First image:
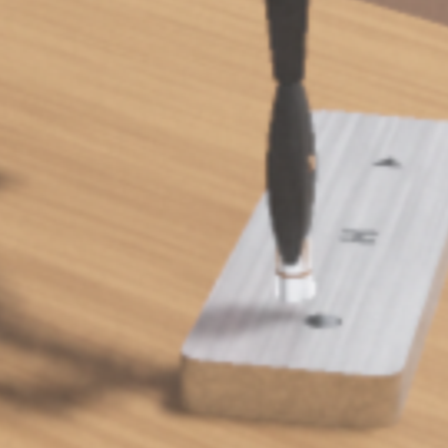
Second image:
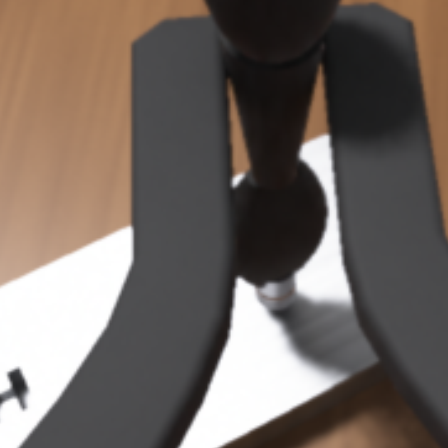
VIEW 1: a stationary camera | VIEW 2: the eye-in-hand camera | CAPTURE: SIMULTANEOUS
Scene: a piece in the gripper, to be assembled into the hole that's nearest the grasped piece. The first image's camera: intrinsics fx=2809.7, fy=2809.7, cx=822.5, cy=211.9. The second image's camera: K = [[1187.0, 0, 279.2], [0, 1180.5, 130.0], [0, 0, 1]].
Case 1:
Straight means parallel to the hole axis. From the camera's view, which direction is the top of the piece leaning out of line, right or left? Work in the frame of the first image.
Left
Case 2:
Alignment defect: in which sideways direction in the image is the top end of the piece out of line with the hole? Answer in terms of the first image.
Left
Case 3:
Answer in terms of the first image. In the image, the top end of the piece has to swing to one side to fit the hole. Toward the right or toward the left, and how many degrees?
Toward the right, 3.6°
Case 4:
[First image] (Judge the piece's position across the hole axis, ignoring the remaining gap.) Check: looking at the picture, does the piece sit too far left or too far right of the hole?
Too far left
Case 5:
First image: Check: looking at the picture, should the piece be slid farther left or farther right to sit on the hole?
Farther right
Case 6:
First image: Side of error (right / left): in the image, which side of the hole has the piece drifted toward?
Left
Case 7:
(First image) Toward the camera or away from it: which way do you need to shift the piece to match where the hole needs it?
Toward
